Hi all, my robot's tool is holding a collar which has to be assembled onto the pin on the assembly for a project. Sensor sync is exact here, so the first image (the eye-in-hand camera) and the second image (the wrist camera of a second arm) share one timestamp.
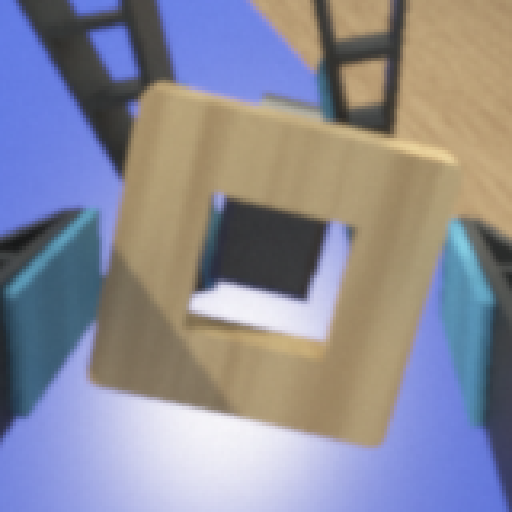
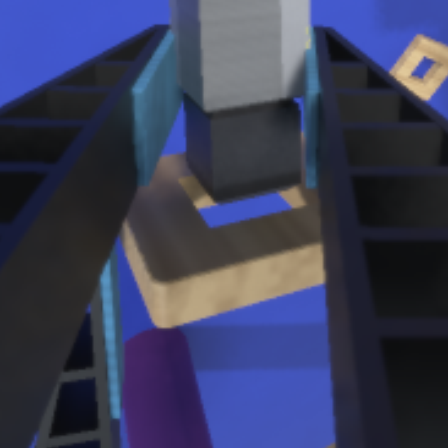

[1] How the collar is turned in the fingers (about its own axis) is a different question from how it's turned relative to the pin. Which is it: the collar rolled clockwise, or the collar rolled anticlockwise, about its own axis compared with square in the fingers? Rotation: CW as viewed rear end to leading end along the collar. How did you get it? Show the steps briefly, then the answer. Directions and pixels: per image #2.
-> Across its leading end, its midline runs from (123, 216) to (353, 166)
Square in the fingers, that would run from (121, 203) to (363, 176)
So it's rolled about 13° clockwise
So: Clockwise
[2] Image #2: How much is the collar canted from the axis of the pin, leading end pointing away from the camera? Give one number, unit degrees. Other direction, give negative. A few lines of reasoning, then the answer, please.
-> Leading end at (246, 189)
10 mm back along its center line: (248, 241)
If it were straight, that would be at (248, 241)
The difference has a component of 0.0 px nearer to the camera
At about 2.95 px/mm, that's 0.0 / 2.95 = 0.0 mm
Its rear end leans asin(0.0 / 10) = 0° that way
So: 0
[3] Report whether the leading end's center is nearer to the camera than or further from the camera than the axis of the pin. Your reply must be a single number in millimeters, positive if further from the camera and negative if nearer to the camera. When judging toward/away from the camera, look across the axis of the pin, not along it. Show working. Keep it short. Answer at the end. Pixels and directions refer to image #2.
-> Image #2: leading end at (246, 189), pin at (242, 182)
Image #1: leading end at (272, 262), pin at (268, 247)
Let g be the gap along the axis, d the offset away from image #2's camera, and s the offset to the right in image #2
s ≈ 0.7 mm
In image #2 it looks 1.2 mm out along the axis: 0.9 g - 0.43 d = 1.2
In image #1 it looks 1.8 mm out along the axis: 0.32 g + 0.89 d - 0.33 s = 1.8
Solving: g = 2.1 mm, d = 1.5 mm
So: 1.5
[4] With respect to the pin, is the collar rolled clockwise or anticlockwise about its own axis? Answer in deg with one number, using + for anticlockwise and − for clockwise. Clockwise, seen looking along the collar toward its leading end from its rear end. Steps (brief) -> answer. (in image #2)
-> Across its leading end, its midline runs from (123, 216) to (353, 166)
Matched to the pin, that would run from (123, 216) to (353, 166)
So it's rolled about 0°
So: 0
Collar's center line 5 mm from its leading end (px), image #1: (270, 274)
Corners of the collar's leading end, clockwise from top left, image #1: (153, 78), (459, 155), (380, 427), (96, 363)
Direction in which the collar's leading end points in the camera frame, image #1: [-0.01, -0.25, 0.97]
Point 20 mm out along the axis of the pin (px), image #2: (246, 287)
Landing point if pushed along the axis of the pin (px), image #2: (246, 178)
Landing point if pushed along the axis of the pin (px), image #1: (274, 257)
